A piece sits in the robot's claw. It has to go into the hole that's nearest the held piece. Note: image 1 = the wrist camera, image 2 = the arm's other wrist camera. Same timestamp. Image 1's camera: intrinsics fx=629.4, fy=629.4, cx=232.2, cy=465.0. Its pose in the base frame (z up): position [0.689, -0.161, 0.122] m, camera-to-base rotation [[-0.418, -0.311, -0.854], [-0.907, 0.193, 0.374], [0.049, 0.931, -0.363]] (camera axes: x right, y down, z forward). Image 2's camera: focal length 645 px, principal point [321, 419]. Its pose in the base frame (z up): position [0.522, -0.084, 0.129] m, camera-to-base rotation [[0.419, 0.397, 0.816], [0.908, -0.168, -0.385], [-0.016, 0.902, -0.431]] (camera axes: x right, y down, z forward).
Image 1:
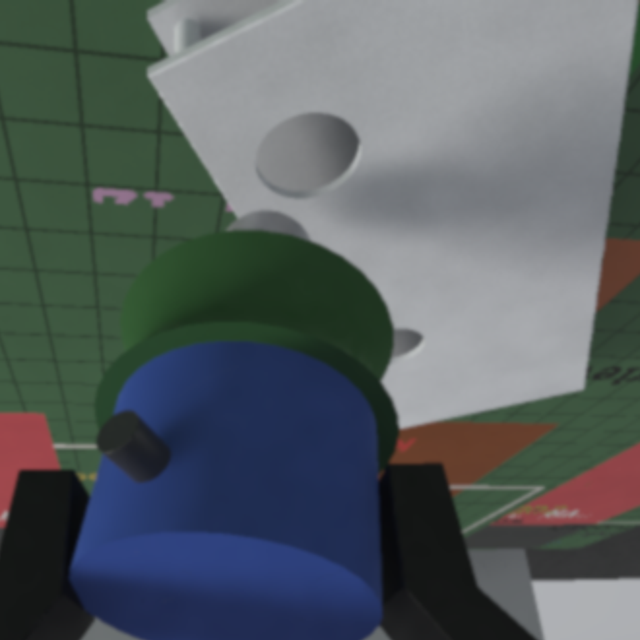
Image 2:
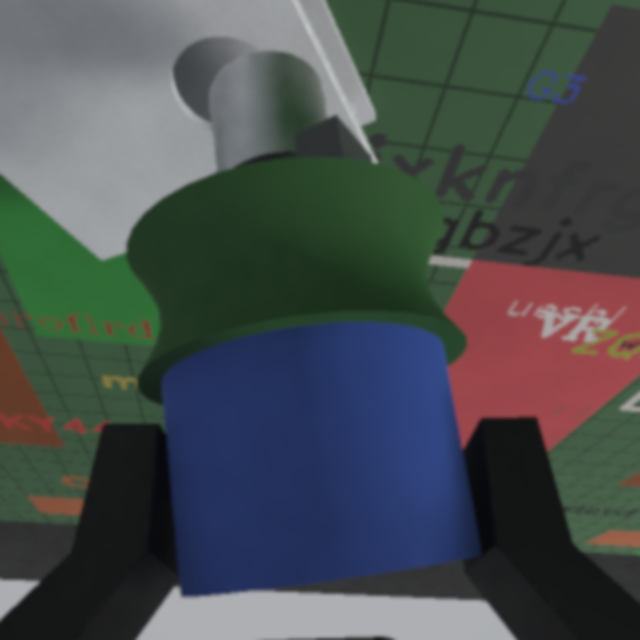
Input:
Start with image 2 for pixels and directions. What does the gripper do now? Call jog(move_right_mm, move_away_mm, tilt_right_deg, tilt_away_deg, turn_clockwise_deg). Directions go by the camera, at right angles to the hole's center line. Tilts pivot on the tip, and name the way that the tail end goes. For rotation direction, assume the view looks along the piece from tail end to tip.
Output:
jog(-6.7, 11.8, -11, -12, 0)
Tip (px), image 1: [266, 249]
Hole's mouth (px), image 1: [307, 158]
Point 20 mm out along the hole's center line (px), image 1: [317, 236]
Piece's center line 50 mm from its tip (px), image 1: [244, 435]
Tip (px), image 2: [265, 92]
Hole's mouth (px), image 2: [228, 89]
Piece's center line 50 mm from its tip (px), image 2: [304, 372]
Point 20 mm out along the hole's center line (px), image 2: [219, 165]
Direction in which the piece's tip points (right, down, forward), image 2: [-0.14, -0.97, 0.20]
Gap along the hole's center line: 14.0 mm
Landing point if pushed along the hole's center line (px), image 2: [269, 39]
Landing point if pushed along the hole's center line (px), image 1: [262, 198]

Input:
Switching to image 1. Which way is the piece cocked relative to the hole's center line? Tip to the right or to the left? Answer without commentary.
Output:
Right

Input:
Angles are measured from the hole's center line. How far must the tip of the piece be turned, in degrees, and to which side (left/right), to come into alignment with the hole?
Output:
6.5 degrees, left
